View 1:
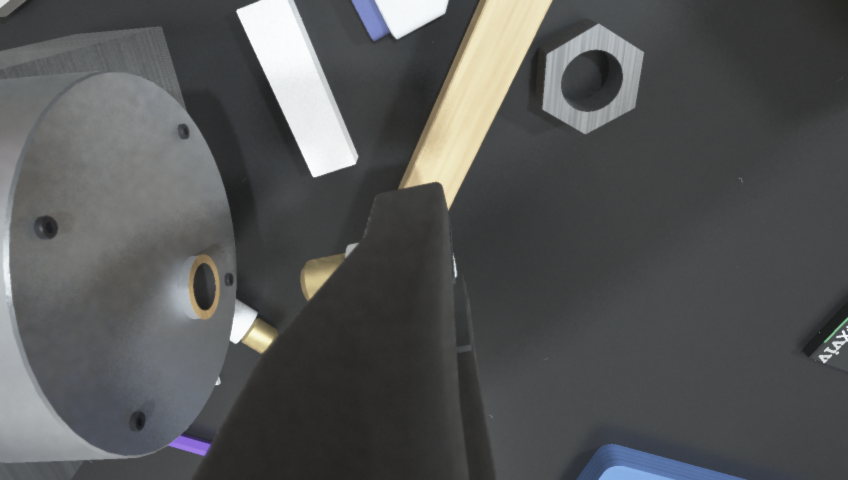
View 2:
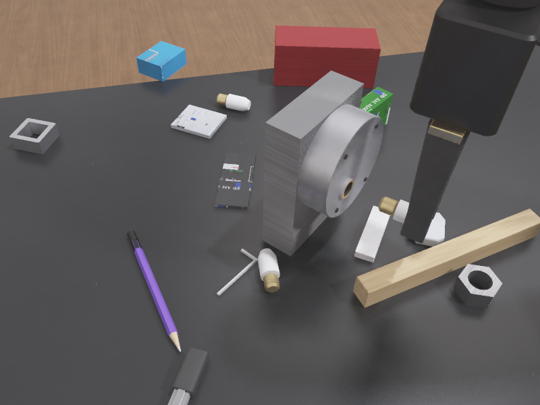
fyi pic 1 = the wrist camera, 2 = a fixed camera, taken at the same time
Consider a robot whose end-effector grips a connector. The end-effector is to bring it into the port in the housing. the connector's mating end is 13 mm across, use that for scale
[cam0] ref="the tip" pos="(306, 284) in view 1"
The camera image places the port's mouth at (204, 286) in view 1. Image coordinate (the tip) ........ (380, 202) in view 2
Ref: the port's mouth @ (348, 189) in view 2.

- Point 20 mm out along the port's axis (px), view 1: (273, 282)
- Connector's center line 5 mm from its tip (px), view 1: (324, 281)
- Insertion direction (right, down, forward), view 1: [-1.00, 0.06, 0.06]
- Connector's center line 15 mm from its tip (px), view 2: (398, 209)
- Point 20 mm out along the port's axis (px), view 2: (369, 199)
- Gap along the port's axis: 29.9 mm
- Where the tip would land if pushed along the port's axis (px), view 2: (348, 187)
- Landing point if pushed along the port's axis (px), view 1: (202, 290)

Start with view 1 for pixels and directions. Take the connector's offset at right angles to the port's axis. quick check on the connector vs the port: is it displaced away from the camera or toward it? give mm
toward the camera, 1.8 mm

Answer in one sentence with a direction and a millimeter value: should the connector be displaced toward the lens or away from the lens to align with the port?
It should be displaced 1.8 mm away from the lens.

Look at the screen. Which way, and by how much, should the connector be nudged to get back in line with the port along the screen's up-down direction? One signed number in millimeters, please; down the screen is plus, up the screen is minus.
-1.1 mm

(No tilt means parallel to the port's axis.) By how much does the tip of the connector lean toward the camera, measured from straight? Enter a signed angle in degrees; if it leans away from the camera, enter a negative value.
-3°

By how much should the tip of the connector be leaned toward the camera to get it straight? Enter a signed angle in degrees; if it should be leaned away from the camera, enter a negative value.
3°

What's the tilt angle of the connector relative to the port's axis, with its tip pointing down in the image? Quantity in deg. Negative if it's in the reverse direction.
7
